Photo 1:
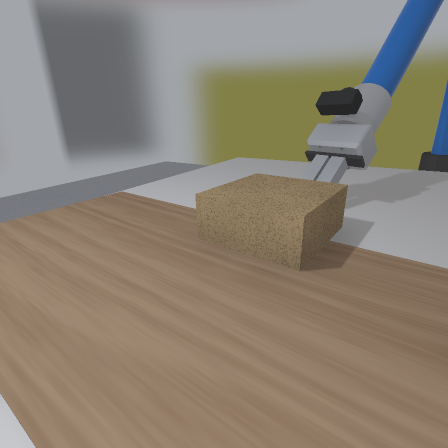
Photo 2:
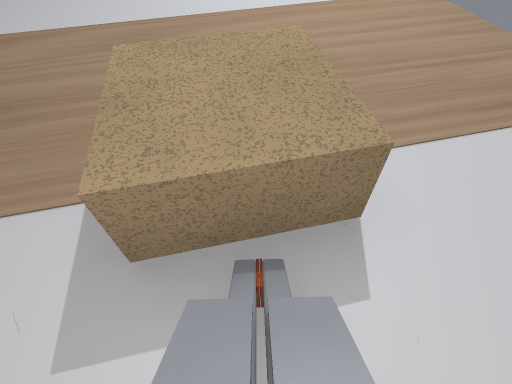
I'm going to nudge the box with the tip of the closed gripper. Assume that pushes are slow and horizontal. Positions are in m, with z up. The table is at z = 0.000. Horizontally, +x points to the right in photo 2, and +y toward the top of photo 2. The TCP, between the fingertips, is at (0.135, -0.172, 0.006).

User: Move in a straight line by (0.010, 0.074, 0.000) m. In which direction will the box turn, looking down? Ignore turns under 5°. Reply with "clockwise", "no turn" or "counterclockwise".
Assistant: counterclockwise

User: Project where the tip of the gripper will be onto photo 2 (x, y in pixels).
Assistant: (273, 158)
